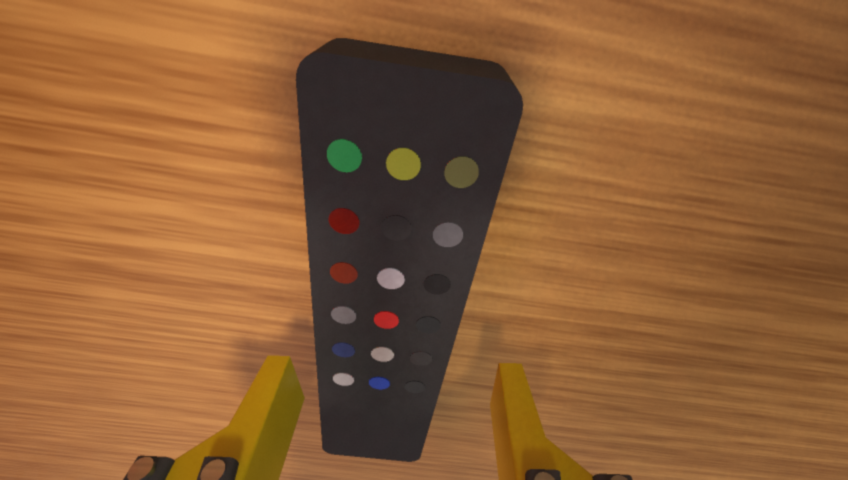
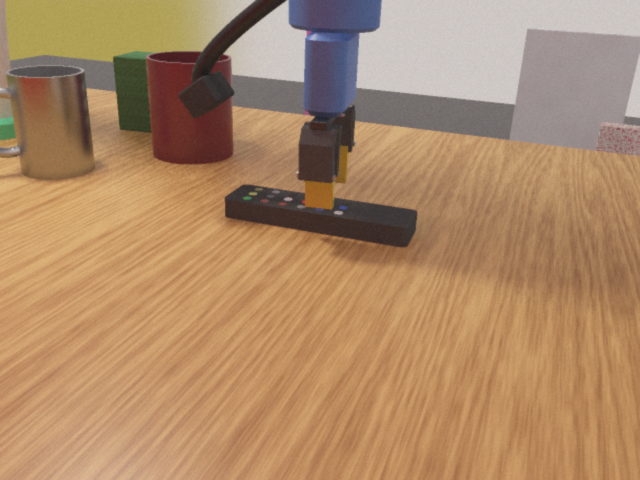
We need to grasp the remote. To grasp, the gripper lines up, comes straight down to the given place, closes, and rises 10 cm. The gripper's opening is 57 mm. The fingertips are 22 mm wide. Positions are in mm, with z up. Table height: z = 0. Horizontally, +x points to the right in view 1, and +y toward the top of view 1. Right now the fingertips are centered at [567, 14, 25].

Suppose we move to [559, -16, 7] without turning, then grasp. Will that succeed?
Yes

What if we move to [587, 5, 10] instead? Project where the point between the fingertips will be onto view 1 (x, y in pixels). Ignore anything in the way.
[459, 355]
